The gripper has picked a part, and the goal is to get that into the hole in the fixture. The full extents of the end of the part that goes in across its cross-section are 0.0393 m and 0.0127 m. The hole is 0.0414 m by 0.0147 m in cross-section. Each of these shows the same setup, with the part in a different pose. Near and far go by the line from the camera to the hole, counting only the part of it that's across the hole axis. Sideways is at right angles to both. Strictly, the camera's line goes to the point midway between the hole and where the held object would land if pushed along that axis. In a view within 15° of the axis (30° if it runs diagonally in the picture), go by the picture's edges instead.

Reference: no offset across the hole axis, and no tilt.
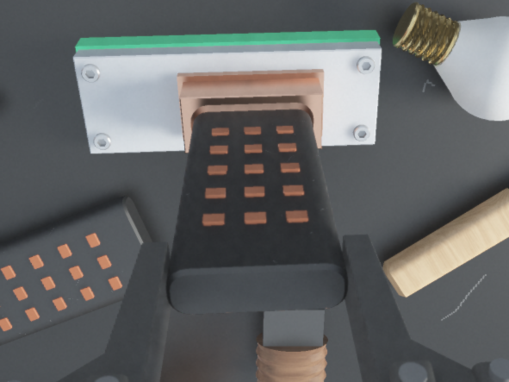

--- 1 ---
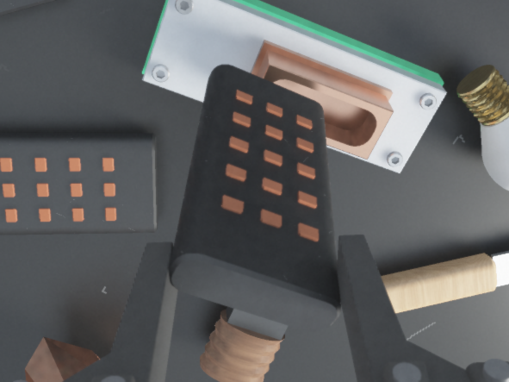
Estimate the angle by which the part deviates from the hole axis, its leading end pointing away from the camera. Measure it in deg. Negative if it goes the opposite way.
-8
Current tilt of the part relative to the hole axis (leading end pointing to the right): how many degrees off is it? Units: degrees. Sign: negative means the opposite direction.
5
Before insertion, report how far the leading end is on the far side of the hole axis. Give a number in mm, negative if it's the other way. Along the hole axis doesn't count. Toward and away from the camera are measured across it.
-13.7
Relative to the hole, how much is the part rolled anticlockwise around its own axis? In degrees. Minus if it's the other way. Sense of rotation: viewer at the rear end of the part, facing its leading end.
-3
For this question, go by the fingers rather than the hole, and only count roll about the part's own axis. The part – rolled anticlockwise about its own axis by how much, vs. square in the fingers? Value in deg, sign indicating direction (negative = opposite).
-26
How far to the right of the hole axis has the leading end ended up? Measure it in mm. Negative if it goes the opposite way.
-16.8
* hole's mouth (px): [320, 114]

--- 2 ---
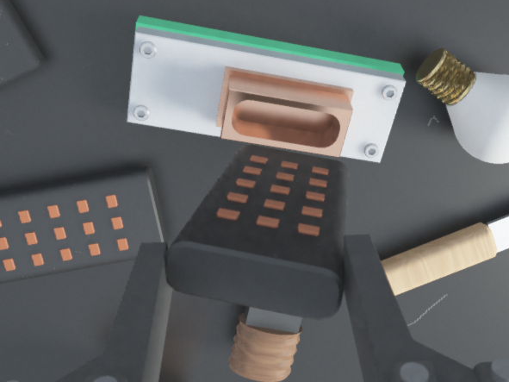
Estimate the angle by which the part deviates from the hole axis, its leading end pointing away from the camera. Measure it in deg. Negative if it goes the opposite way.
13
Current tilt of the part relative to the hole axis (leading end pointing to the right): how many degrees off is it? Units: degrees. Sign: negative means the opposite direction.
8
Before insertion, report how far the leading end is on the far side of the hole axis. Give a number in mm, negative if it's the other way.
4.4
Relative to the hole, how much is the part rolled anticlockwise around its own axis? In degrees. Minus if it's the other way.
3
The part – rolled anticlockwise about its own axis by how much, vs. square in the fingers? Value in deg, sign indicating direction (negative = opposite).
-10
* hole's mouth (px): [286, 124]

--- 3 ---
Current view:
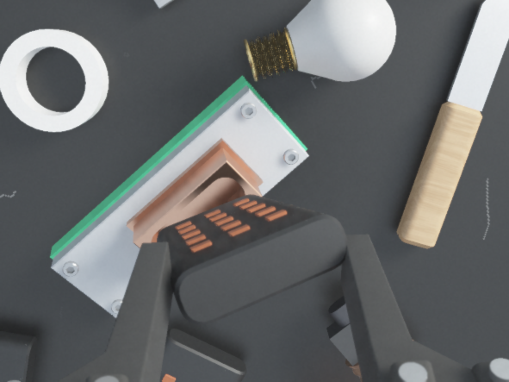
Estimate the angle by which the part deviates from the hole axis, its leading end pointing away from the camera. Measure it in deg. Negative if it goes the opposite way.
20
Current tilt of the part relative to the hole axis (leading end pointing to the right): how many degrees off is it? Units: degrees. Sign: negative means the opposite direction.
-6
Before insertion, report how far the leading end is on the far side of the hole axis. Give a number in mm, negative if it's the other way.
-5.3
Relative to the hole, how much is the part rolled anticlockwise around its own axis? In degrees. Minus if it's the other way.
-24
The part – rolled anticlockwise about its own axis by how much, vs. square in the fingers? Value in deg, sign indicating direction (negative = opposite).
19
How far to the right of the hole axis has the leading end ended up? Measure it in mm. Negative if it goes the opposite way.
4.5
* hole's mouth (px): [198, 219]

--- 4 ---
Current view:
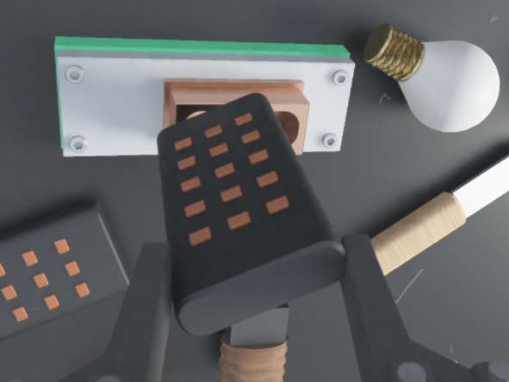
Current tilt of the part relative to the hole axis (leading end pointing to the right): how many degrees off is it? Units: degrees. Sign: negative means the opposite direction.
2
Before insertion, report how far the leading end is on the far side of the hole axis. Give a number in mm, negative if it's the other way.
-9.6
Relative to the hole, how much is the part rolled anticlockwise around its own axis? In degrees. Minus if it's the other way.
25
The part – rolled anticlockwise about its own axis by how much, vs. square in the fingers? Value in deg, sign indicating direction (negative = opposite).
18
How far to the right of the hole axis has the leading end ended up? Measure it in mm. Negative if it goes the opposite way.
-8.0
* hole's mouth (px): [242, 130]

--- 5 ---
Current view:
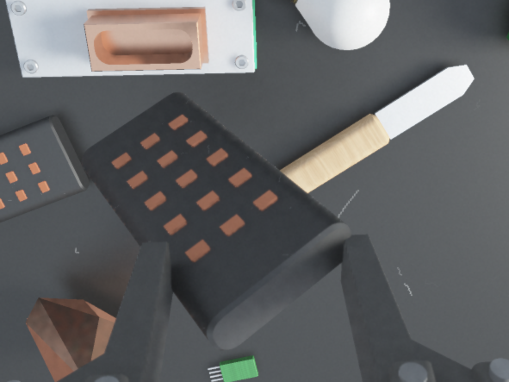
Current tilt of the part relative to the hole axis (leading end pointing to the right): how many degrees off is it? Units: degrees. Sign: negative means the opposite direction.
-29
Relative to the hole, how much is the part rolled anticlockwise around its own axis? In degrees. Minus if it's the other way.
22
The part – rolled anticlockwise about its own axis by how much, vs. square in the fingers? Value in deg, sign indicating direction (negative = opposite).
21
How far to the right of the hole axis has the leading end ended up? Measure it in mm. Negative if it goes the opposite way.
11.9
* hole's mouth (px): [143, 47]

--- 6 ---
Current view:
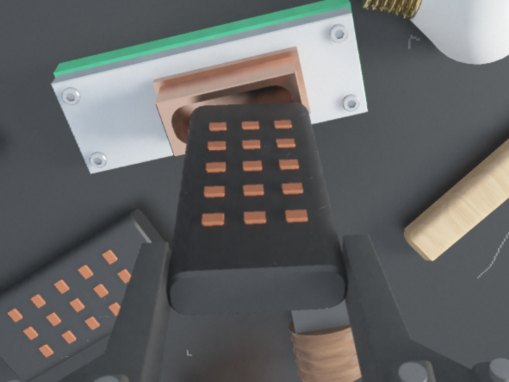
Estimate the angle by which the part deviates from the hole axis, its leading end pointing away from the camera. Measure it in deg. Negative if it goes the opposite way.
-1
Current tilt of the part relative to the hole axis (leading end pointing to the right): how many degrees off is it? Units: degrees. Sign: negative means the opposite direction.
0
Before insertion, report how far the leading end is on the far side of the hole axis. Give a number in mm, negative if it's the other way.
0.8
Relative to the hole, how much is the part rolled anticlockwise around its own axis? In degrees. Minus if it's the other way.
-12
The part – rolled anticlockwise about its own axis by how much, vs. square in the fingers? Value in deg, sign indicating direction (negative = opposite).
0
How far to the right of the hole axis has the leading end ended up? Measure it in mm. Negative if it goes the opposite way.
5.6
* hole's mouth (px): [233, 115]

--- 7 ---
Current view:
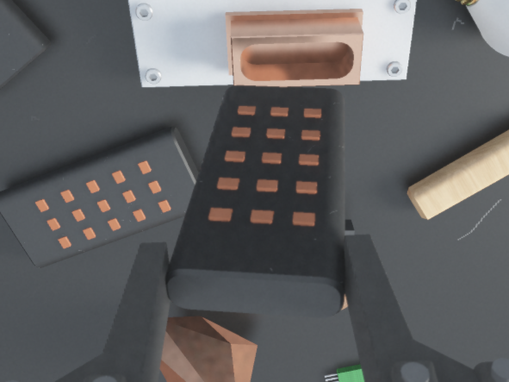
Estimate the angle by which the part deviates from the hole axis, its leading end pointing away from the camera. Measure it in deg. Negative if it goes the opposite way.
1
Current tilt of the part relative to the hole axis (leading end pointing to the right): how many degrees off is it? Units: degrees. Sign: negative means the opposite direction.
8
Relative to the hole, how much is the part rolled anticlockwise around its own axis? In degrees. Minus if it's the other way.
0
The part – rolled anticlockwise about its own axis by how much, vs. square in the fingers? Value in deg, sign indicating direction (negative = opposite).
0
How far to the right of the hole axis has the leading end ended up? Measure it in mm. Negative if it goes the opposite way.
-6.4
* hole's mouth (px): [297, 61]
